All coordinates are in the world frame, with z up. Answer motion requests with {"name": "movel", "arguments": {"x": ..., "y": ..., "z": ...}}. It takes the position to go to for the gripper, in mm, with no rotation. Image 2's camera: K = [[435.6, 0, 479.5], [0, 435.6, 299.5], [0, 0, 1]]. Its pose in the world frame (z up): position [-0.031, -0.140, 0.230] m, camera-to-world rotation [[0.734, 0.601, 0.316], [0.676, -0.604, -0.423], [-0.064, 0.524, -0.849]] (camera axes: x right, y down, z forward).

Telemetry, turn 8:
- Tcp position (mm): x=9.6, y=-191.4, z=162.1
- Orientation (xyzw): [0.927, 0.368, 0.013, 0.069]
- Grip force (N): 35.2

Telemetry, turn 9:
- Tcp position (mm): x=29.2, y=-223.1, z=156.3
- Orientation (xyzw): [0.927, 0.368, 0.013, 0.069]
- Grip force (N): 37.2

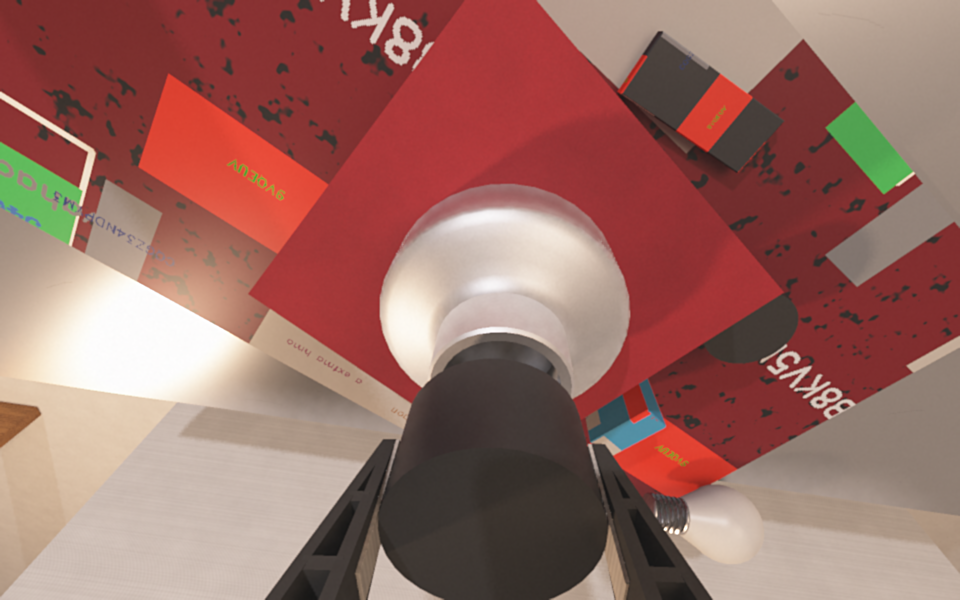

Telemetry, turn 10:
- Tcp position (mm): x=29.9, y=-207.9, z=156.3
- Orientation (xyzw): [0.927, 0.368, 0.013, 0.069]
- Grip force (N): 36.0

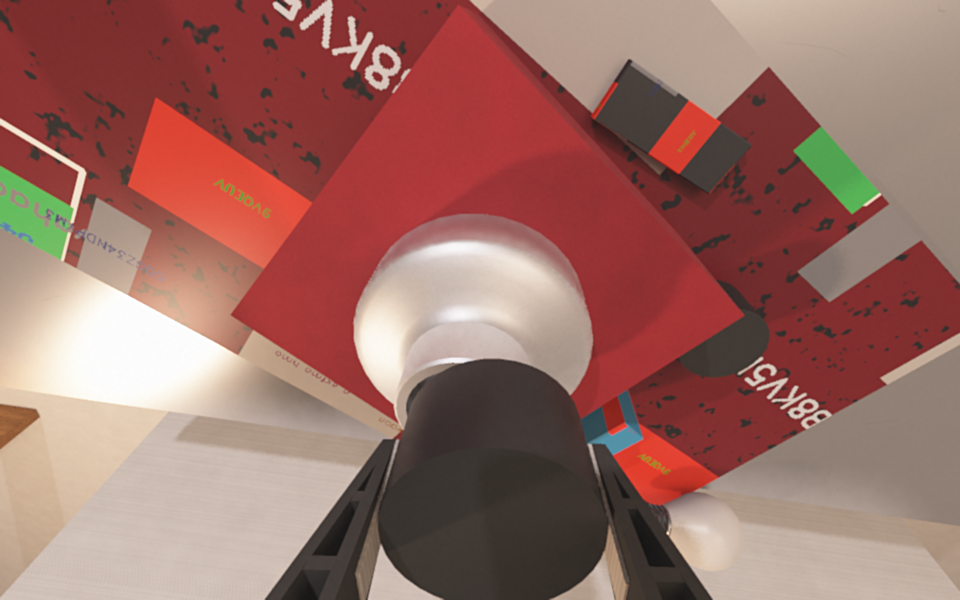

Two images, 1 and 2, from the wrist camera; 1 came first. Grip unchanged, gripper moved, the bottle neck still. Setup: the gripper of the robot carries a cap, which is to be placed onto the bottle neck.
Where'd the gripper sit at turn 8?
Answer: x=9.6, y=-191.4, z=162.1
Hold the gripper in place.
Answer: {"name": "movel", "arguments": {"x": 29.9, "y": -207.9, "z": 156.3}}
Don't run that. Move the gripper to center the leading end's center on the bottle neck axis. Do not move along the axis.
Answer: {"name": "movel", "arguments": {"x": 26.4, "y": -217.9, "z": 156.3}}
